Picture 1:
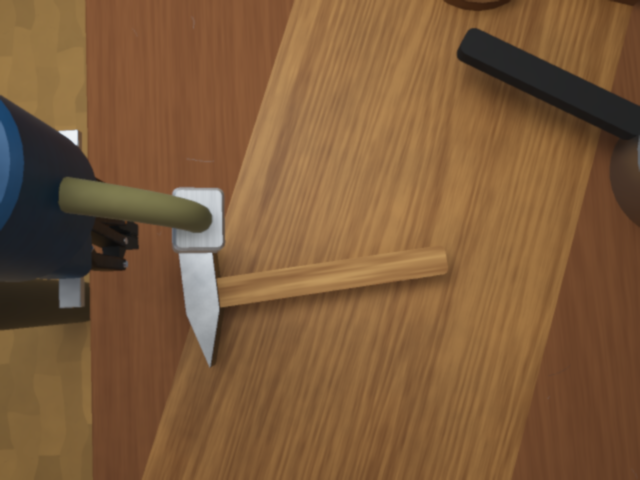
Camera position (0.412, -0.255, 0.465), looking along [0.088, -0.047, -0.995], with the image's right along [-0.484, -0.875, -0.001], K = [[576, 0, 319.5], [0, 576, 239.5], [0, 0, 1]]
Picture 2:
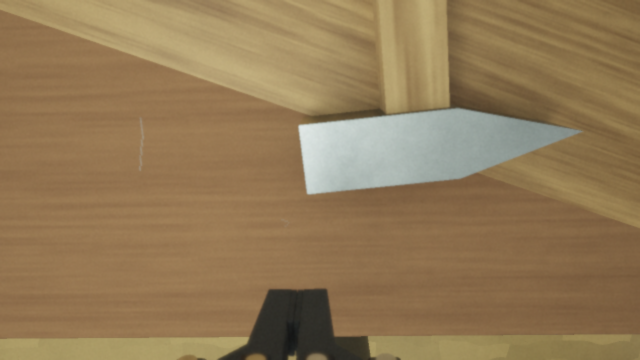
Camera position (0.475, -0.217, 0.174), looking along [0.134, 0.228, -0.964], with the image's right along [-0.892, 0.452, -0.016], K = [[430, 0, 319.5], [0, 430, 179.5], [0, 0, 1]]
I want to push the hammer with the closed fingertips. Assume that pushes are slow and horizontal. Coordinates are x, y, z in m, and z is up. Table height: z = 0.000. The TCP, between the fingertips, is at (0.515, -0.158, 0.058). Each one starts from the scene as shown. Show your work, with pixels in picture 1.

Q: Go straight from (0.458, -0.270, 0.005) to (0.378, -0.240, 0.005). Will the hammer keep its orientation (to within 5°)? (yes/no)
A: Center of mass: (217, 289)
Path: (308, 238) to (324, 344)
Looking along the push, its line passes 0.077 m left of the center of mass.
Pushing on the left turns it clockwise.
Answer: no

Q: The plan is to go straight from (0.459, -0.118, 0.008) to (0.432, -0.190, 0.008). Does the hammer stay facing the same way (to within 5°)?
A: Center of mass: (217, 289)
Path: (138, 330) to (235, 315)
Looking along the push, its line passes 0.022 m right of the center of mass.
Pushing on the right turns it counterclockwise.
Answer: No

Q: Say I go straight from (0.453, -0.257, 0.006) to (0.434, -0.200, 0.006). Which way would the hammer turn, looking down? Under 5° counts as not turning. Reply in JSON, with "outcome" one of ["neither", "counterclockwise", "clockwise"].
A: Center of mass: (217, 289)
Path: (297, 252) to (246, 306)
Looking along the push, its line passes 0.026 m left of the center of mass.
Pushing on the left turns it clockwise.
Answer: {"outcome": "clockwise"}

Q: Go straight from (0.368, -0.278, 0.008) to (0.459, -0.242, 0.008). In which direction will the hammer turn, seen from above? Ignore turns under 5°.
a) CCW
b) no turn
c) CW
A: Center of mass: (217, 289)
Path: (373, 332) to (278, 254)
Looking along the push, its line passes 0.052 m right of the center of mass.
Pushing on the right turns it counterclockwise.
Answer: a

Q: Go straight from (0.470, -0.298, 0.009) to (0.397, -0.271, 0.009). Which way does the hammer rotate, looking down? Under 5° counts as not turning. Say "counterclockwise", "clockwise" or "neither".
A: Center of mass: (217, 289)
Path: (332, 208) to (347, 305)
Looking along the push, its line passes 0.099 m left of the center of mass.
Pushing on the left turns it clockwise.
Answer: clockwise
